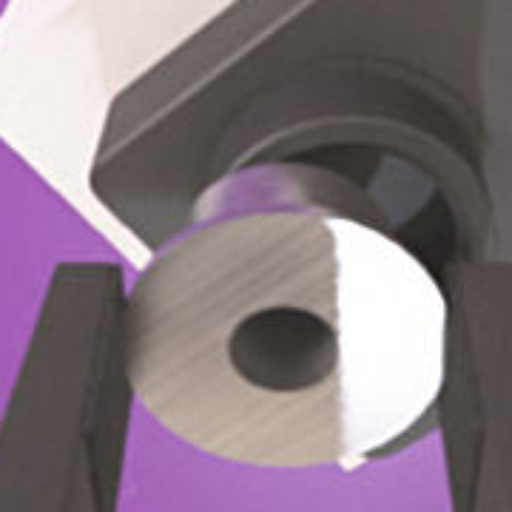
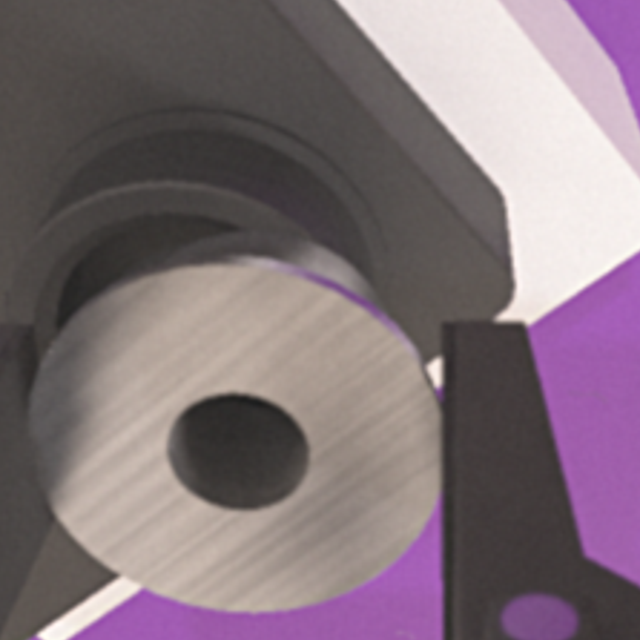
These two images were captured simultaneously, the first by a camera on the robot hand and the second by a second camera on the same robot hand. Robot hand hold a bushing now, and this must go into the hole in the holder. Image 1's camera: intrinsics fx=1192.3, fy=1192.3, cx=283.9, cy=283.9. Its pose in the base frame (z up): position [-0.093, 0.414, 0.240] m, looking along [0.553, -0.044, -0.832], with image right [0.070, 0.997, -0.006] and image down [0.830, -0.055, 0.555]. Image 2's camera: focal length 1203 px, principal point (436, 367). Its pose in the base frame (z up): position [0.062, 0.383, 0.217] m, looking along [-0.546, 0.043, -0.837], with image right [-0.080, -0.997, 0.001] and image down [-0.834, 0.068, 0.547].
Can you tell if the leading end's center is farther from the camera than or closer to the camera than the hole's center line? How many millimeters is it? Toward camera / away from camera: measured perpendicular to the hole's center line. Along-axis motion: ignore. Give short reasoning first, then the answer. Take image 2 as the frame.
Image 2: leading end at (261, 354), hole at (187, 350)
Image 1: leading end at (286, 257), hole at (348, 253)
Let g be the gap along the axis, d the offset away from image 2's camera, and s the offset to the right in image 2
s ≈ 7.9 mm
In image 2 it looks -2.0 mm out along the axis: 0.56 g + 0.83 d - 0.04 s = -2.0
In image 1 it looks -0.1 mm out along the axis: 0.53 g - 0.77 d - 0.34 s = -0.1
Solving: g = 1.0 mm, d = -2.7 mm
So: 2.7 mm closer

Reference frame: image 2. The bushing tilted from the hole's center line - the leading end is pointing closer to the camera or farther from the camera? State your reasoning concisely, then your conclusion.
Leading end at (261, 354)
10 mm back along its center line: (250, 402)
If it were straight, that would be at (250, 406)
The difference has a component of 4.5 px closer to the camera
At about 7.91 px/mm, that's 4.5 / 7.91 = 0.6 mm
Its tail end leans asin(0.6 / 10) = 3° that way, so its leading end points farther from the camera
So: farther

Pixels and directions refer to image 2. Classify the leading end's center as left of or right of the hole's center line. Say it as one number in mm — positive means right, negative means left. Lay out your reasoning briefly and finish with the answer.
Leading end at (261, 354), hole at (187, 350)
Gap along the axis ≈ 1.0 mm
Pushed straight in, it lands at (262, 349)
Its miss has a component of 72.2 px right
Scale that way ≈ 9.18 px/mm
Offset = 72.2 / 9.18 = 7.9 mm
So: +7.9
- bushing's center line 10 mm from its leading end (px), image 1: (285, 303)
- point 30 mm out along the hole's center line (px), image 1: (358, 393)
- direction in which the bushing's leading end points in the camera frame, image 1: [0.02, -0.60, 0.80]
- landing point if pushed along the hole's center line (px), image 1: (286, 253)

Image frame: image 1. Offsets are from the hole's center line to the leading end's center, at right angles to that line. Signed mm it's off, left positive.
8.3 mm

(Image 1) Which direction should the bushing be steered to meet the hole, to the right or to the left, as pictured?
It should be steered to the right.
